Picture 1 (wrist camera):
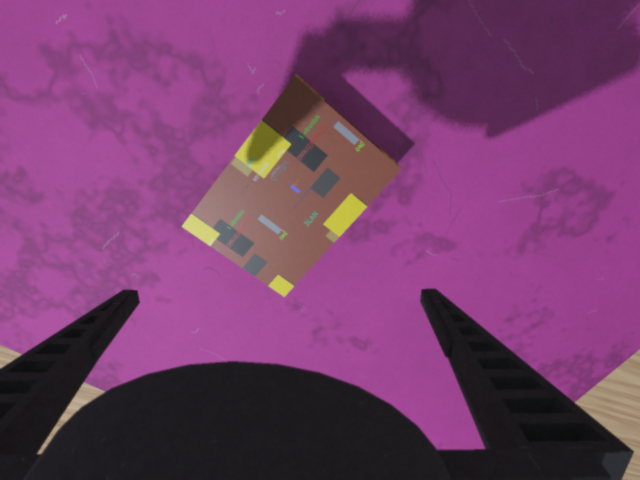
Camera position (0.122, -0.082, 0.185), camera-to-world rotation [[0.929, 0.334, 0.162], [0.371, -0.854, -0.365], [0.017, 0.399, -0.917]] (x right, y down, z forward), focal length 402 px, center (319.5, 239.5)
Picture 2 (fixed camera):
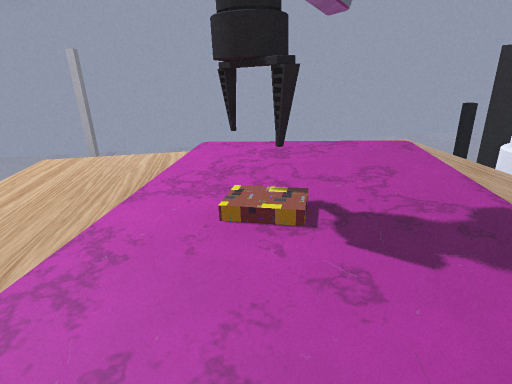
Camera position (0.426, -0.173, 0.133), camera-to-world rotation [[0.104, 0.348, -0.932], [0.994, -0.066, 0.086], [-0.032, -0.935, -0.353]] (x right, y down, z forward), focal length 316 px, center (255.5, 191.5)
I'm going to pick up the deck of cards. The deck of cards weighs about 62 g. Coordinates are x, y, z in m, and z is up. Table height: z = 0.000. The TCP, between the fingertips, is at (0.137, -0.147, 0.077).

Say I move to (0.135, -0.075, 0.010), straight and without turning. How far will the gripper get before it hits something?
All the way

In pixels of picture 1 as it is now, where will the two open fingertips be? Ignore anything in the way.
(239, 60) and (458, 61)

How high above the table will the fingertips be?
0.010 m

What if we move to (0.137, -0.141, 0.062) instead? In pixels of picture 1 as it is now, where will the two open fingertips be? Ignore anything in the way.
(160, 258) and (416, 258)

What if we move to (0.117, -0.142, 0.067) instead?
(93, 249) and (365, 248)

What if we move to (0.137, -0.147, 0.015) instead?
(194, 222) and (386, 222)

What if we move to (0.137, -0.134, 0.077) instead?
(148, 261) and (440, 260)
